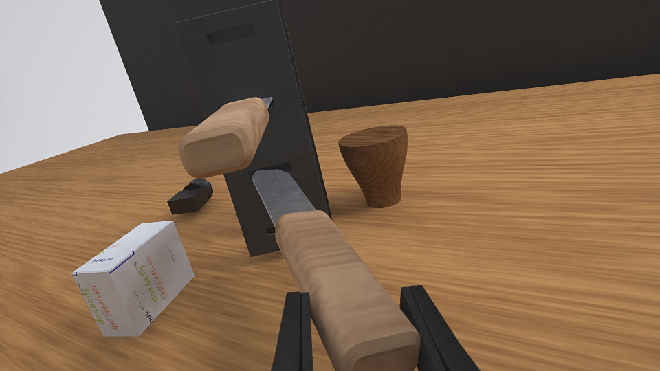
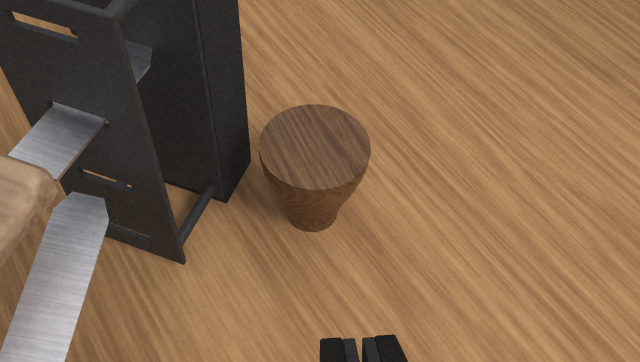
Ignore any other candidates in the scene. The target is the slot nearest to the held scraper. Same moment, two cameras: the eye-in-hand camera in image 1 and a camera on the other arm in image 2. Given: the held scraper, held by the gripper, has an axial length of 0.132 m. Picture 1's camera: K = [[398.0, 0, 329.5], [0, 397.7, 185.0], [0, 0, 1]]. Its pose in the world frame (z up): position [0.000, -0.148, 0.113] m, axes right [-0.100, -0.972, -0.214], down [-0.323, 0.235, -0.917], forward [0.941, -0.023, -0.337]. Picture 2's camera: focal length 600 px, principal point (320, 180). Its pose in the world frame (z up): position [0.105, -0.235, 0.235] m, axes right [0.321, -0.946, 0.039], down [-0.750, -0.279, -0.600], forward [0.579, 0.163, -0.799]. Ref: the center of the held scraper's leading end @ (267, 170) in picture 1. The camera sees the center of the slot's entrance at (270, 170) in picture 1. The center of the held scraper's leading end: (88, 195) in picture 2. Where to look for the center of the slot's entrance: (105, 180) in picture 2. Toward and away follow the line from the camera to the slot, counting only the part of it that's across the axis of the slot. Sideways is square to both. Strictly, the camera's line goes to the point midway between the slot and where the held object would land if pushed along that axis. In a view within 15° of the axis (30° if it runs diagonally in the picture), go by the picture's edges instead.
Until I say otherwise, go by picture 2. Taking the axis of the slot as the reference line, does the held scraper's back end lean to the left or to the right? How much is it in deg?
Right, 16°
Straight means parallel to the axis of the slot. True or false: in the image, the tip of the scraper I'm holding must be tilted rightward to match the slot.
True
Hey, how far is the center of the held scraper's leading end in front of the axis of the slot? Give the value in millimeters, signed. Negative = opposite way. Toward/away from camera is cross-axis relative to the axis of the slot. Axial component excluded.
2.8
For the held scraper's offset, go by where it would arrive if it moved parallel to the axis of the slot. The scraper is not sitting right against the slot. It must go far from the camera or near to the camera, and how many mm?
Far from the camera, by 2.8 mm.
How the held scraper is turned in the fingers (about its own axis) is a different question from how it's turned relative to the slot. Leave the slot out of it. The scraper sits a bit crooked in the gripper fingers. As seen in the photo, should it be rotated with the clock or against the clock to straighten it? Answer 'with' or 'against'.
against
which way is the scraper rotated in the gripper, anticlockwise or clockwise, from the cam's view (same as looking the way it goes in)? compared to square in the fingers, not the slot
clockwise
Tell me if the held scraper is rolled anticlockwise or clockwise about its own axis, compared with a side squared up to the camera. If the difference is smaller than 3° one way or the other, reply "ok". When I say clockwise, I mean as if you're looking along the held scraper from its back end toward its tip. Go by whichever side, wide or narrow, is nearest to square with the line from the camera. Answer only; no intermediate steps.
Anticlockwise
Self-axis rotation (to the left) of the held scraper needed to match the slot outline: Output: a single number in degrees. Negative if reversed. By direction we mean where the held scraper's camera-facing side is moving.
15
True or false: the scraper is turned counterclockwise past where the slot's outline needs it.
False
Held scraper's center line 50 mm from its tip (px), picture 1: (292, 212)
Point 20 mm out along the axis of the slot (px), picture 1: (267, 182)
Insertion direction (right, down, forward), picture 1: [-0.07, -0.33, 0.94]
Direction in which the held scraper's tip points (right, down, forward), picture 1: [-0.34, -0.37, 0.87]
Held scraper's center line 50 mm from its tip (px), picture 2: (41, 333)
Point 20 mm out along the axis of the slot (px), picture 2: (73, 222)
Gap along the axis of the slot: 9.7 mm
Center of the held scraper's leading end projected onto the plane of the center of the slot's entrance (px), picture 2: (103, 175)
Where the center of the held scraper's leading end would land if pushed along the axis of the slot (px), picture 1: (268, 165)
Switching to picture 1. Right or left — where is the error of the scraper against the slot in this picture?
Left
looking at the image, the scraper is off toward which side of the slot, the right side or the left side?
the left side
